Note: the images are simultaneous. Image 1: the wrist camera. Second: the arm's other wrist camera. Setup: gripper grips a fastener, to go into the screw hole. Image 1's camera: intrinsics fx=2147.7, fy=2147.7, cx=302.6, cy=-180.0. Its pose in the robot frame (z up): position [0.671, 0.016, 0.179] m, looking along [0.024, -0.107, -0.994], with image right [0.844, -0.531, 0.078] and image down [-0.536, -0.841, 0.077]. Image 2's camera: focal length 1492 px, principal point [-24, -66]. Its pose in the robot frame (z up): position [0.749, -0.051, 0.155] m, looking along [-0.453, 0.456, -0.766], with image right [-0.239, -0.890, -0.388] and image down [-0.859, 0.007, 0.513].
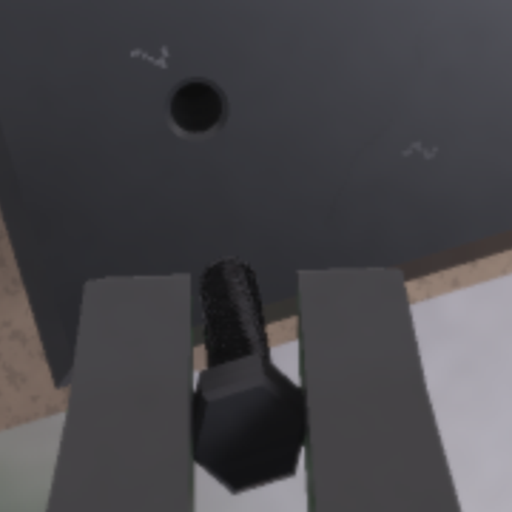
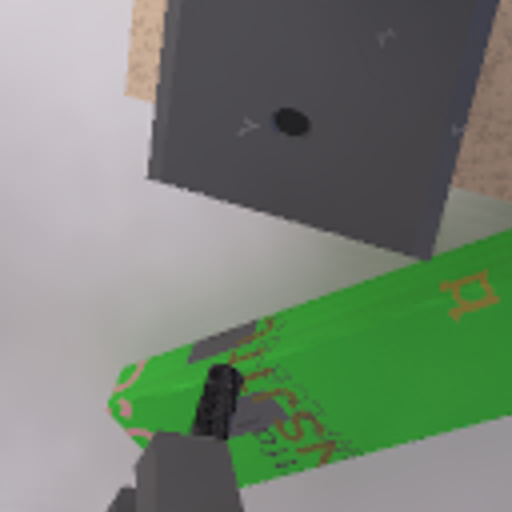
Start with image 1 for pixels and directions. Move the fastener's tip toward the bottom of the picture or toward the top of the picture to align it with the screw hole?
Up

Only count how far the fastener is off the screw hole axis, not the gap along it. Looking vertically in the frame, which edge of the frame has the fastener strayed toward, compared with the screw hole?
The bottom edge

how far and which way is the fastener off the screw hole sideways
0.7 mm right

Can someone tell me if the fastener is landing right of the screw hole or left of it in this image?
It's landing right of it.

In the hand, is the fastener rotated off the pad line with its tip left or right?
Left

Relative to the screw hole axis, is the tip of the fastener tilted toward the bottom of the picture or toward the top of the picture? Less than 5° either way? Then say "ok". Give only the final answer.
ok

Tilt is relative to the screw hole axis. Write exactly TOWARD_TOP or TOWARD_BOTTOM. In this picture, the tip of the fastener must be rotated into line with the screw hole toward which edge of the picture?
TOWARD_BOTTOM
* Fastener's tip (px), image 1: [228, 283]
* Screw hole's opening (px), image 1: [196, 109]
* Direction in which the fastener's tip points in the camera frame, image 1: [-0.08, -0.12, 0.99]
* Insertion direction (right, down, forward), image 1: [-0.08, -0.08, 0.99]
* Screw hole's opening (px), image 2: [290, 125]
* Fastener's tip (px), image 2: [226, 374]
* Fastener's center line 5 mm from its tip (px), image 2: [212, 422]
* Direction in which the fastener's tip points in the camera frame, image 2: [0.35, -0.53, 0.77]
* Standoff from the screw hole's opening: 32.6 mm
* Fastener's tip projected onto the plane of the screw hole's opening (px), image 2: [312, 130]
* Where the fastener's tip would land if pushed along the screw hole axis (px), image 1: [207, 139]
